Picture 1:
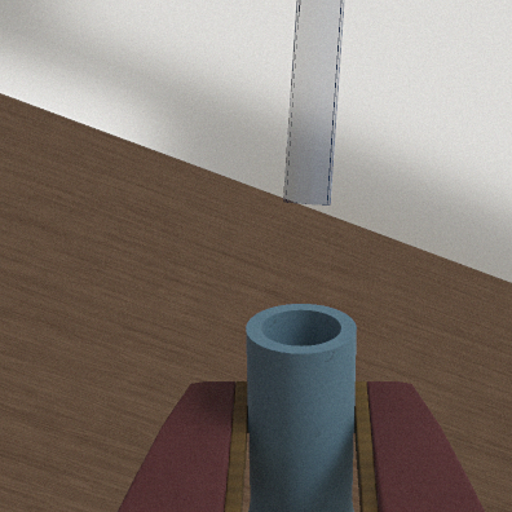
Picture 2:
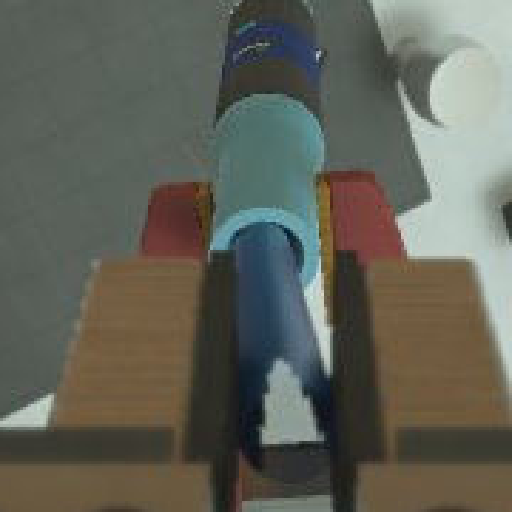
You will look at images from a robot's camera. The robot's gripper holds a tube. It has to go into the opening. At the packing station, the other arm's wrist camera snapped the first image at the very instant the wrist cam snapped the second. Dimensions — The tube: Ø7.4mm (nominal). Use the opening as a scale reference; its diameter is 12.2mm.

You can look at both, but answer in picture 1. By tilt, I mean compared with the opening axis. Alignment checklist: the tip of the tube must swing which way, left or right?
right
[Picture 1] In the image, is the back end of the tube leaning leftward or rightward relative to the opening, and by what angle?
Rightward, 3.8°
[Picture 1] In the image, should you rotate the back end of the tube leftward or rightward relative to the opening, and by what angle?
Leftward, 3.8°
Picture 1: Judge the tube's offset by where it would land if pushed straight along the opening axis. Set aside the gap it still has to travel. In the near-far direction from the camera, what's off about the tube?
It's too far from the camera.
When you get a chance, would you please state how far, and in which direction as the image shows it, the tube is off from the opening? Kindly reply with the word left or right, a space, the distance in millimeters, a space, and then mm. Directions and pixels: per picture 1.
right 0.8 mm
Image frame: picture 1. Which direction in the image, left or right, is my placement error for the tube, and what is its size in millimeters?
Right, 0.8 mm
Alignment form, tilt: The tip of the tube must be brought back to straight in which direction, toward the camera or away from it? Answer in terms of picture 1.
The tip must be brought back 17.5° away from the camera.
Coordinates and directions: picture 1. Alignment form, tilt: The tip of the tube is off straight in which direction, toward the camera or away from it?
The tip is off straight by 17.5° toward the camera.
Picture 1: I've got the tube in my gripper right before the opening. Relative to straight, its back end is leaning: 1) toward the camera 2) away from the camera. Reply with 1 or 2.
2
